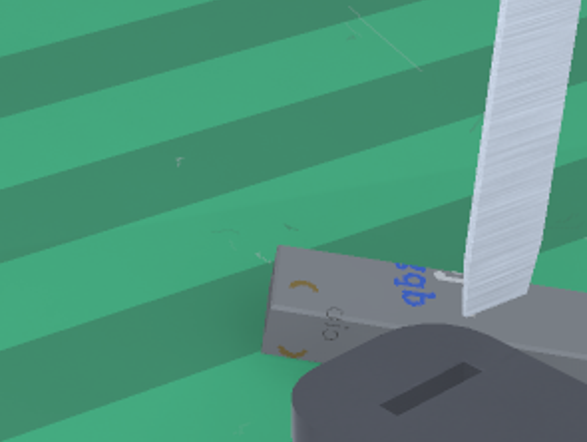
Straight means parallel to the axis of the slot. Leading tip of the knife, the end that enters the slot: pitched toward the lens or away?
Toward the lens

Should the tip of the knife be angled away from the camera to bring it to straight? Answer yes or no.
yes

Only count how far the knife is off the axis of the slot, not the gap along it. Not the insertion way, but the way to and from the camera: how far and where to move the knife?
4 mm closer to the camera

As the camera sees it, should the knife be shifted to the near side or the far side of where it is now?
the near side

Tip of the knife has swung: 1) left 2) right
1

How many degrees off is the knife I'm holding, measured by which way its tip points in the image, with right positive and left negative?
-5.3°

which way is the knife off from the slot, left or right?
right

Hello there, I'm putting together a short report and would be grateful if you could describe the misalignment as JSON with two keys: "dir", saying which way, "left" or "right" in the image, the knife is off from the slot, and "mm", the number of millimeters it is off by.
{"dir": "right", "mm": 8}

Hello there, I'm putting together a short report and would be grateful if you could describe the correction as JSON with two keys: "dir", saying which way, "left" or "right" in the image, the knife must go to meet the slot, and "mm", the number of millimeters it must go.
{"dir": "left", "mm": 8}
